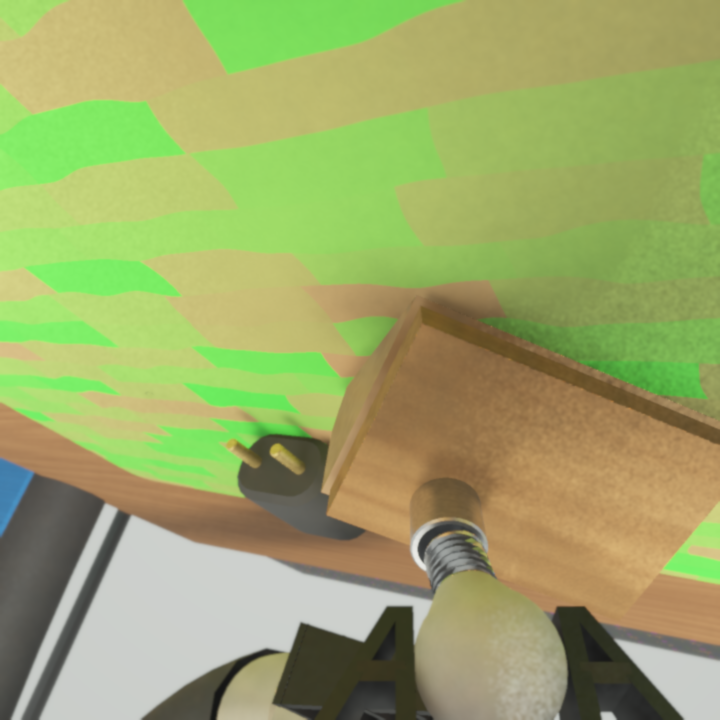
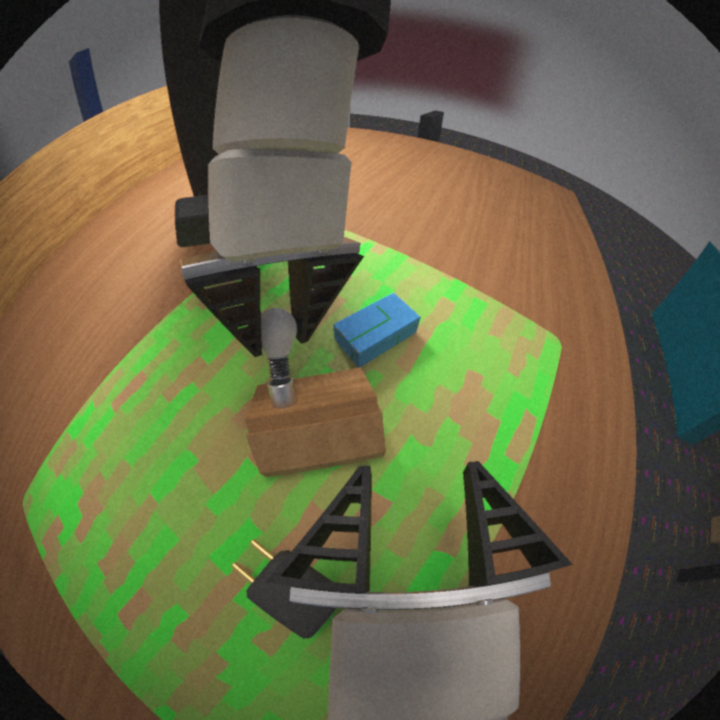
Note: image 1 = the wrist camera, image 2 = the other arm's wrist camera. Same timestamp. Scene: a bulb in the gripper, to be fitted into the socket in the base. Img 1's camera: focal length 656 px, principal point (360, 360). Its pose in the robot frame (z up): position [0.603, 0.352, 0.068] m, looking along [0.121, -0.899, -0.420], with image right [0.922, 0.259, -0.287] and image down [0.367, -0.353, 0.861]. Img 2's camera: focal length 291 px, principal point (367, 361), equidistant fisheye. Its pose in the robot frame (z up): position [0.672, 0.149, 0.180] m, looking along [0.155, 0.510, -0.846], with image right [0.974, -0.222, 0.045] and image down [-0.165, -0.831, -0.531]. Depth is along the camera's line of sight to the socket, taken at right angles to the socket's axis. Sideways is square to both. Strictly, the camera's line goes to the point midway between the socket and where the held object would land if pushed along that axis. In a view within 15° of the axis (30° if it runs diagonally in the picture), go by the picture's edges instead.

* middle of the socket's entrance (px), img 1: (449, 549)
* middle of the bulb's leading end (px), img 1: (454, 554)
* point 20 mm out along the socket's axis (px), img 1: (457, 632)
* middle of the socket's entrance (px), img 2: (280, 381)
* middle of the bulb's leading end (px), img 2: (280, 376)
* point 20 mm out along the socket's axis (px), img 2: (272, 346)
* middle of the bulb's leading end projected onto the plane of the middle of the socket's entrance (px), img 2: (280, 380)
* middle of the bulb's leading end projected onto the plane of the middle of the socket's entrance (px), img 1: (453, 546)
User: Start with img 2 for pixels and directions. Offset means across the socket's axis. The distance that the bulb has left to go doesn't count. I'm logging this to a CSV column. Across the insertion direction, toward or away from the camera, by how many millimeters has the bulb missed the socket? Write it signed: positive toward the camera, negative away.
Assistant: -1.0
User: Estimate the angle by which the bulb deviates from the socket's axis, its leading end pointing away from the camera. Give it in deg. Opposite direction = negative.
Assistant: -6
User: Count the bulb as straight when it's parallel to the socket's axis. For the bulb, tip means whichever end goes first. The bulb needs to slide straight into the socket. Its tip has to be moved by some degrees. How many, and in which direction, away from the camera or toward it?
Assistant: 6 degrees, away from the camera.
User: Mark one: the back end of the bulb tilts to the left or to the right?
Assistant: right
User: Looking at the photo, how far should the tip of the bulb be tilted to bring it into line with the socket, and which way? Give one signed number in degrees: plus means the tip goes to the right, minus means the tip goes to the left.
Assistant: 6°
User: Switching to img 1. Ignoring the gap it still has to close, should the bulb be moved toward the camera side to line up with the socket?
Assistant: No
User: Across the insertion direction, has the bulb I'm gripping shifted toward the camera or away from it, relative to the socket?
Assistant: It has shifted toward the camera.
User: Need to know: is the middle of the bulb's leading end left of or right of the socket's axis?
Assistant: right
